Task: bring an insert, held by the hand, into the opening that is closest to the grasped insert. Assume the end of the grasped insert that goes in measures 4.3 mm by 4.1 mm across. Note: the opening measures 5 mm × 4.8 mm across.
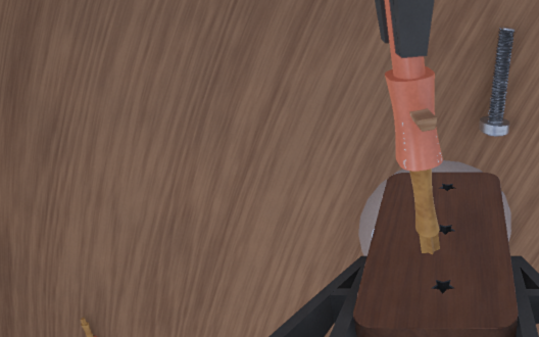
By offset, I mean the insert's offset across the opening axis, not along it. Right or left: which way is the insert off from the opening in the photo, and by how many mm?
Left, 2.7 mm
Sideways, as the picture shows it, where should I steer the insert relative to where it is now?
Further right
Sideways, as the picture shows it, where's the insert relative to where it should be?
Too far left
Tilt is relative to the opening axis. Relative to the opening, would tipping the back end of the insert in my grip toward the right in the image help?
Yes
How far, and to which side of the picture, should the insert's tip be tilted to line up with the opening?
4° to the left
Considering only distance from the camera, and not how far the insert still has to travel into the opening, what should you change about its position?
Move it farther from the camera
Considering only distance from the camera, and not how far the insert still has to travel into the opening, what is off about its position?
It is too close to the camera
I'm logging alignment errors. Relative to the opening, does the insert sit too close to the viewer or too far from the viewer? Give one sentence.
It sits too close to the viewer.
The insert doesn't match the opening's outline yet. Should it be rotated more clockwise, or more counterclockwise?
It should be rotated more clockwise.
